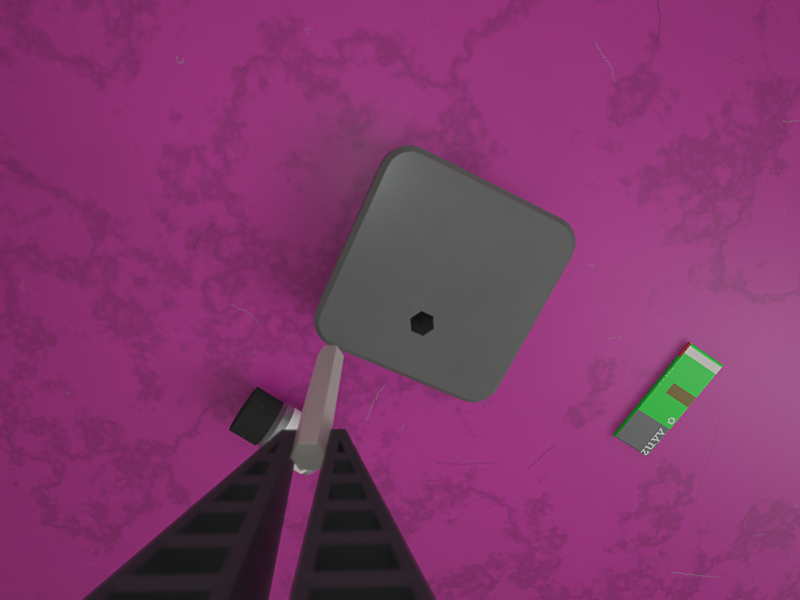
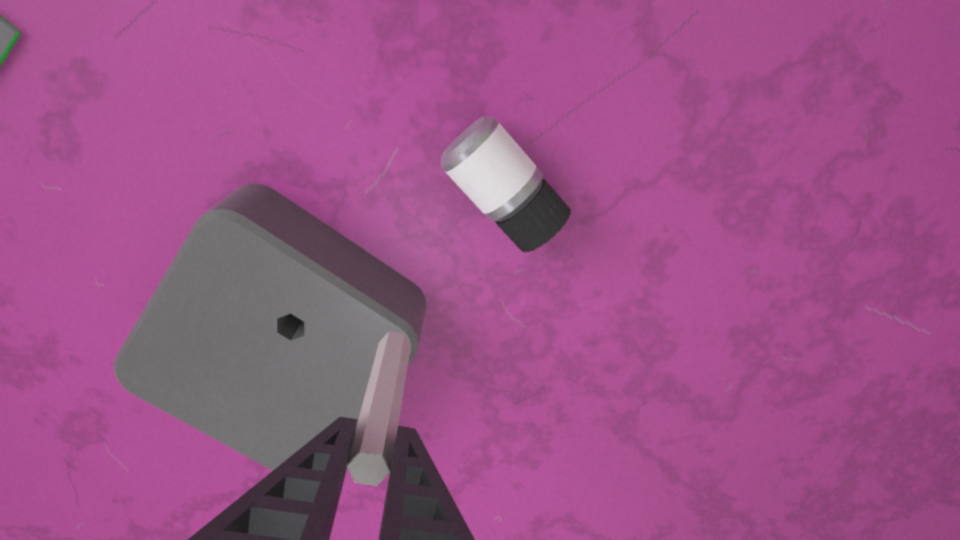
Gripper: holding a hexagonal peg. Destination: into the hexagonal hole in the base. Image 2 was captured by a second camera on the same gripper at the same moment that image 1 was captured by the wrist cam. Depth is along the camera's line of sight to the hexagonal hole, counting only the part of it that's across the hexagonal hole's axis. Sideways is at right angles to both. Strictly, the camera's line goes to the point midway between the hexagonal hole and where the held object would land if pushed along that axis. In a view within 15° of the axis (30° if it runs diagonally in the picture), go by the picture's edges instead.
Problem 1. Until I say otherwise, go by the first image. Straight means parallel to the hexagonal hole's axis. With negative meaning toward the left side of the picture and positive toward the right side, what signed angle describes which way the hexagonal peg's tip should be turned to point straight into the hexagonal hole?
-2°
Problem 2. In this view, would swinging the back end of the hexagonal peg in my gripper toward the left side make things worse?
Yes
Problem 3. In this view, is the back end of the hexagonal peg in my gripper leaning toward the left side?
Yes
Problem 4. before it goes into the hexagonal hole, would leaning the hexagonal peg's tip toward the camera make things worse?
yes
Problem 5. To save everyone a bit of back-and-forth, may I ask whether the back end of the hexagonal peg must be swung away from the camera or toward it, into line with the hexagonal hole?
Toward
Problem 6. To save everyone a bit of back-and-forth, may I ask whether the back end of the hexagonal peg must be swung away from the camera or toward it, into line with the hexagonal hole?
Toward
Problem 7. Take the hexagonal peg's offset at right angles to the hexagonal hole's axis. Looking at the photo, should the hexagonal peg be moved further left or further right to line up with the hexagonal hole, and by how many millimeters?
Further right, 31.9 mm
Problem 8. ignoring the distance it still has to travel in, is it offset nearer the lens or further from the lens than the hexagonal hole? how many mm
further from the lens, 5.4 mm
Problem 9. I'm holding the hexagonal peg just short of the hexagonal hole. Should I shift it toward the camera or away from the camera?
I should shift it toward the camera.
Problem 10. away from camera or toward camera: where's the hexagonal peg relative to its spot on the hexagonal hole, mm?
away from camera, 5.4 mm
